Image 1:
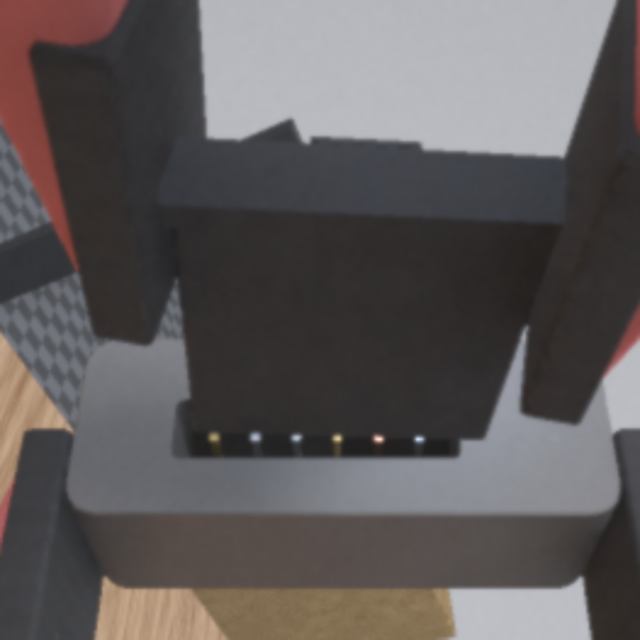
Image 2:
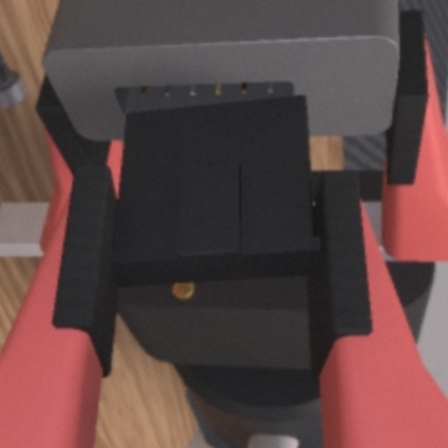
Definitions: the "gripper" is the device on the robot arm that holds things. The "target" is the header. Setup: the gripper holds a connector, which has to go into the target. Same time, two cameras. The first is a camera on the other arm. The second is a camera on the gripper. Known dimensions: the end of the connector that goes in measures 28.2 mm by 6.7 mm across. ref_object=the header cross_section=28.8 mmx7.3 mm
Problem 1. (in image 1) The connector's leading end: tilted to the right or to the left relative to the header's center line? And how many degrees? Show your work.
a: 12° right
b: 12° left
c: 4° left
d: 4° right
Leading end at (340, 410)
20 mm back along its center line: (359, 256)
If it were straight, that would be at (340, 254)
The difference has a component of 19.5 px to the right
At about 12.67 px/mm, that's 19.5 / 12.67 = 1.5 mm
Its tail end leans asin(1.5 / 20) = 4° that way, so its leading end points to the left
Answer: c
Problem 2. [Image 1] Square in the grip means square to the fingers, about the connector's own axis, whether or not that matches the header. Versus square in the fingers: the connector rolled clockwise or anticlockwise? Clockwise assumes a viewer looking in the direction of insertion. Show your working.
Across its leading end, its midline runs from (194, 405) to (483, 414)
Square in the fingers, that would run from (198, 383) to (483, 436)
So it's rolled about 11° anticlockwise
Answer: Anticlockwise
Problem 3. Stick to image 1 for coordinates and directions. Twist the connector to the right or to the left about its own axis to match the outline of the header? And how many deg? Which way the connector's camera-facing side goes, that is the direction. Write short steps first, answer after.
Across its leading end, its midline runs from (194, 405) to (483, 414)
Matched to the header, that would run from (194, 403) to (483, 416)
So it's rolled about 1° to the right
Answer: Left, 1°
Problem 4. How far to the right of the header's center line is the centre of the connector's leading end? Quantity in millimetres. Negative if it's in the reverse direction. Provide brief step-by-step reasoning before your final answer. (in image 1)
Leading end at (340, 410), header at (316, 428)
Gap along the axis ≈ 3.3 mm
Pushed straight in, it lands at (340, 430)
Its miss has a component of 24.0 px to the right
Scale that way ≈ 9.94 px/mm
Offset = 24.0 / 9.94 = 2.4 mm
Answer: 2.4
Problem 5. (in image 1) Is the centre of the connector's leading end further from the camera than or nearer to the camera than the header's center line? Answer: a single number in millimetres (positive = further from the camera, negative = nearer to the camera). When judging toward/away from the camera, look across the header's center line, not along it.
-0.3
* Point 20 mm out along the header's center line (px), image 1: (310, 283)
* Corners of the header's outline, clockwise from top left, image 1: (176, 399), (457, 399), (462, 458), (170, 458)
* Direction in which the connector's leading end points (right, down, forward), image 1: [-0.08, 0.49, 0.87]
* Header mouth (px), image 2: (204, 100)
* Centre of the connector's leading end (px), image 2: (217, 116)
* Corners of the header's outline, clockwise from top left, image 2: (112, 87), (293, 81), (295, 112), (124, 117)
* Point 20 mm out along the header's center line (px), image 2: (190, 204)
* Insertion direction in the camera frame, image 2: [0.10, -0.88, 0.47]
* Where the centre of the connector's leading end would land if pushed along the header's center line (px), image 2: (219, 100)
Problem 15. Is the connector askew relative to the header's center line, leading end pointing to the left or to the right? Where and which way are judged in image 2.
Left
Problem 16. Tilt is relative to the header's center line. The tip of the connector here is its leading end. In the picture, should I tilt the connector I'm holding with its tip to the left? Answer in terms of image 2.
No
